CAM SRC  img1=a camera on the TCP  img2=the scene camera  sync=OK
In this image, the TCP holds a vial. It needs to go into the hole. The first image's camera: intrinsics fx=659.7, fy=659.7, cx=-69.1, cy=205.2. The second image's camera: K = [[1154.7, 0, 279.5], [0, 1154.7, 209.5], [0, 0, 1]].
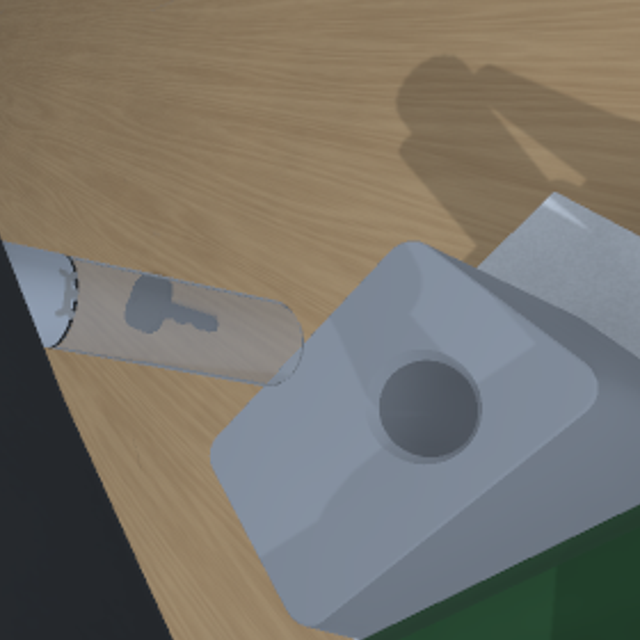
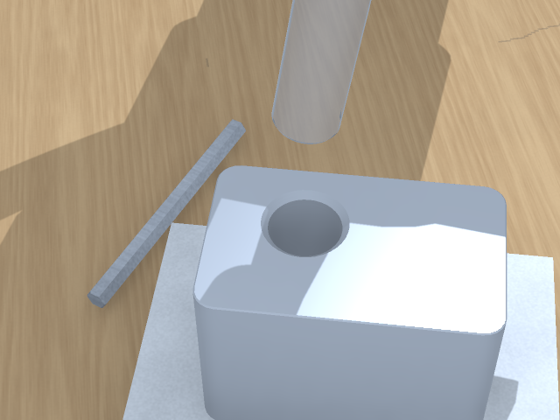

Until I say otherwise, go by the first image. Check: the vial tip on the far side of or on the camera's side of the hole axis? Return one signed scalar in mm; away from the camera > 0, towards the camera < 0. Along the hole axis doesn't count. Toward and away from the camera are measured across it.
1.1
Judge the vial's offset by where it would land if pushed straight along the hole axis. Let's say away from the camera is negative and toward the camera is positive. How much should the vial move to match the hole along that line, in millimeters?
+1.1 mm
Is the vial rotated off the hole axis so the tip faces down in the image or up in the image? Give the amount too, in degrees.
up, 8 degrees
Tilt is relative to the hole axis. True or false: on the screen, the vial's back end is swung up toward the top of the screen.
False
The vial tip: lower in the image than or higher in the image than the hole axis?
higher
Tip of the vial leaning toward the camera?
Yes
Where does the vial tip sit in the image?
(272, 343)
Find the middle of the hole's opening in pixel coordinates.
(418, 405)
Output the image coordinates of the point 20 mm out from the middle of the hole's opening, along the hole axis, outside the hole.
(331, 371)
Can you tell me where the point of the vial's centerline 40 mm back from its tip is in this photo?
(43, 298)
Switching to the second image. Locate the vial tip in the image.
(305, 122)
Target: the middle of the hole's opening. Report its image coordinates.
(305, 222)
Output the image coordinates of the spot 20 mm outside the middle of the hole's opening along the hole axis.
(306, 158)
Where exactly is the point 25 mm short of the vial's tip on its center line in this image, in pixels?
(327, 21)
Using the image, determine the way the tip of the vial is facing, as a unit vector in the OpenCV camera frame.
[-0.14, 0.67, 0.73]
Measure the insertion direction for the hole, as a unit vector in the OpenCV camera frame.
[0.01, 0.66, 0.75]
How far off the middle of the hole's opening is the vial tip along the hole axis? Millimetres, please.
31.6 mm
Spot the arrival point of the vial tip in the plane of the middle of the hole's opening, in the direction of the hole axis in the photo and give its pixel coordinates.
(303, 227)
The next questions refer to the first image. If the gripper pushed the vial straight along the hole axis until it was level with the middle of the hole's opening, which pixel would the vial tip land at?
(413, 398)
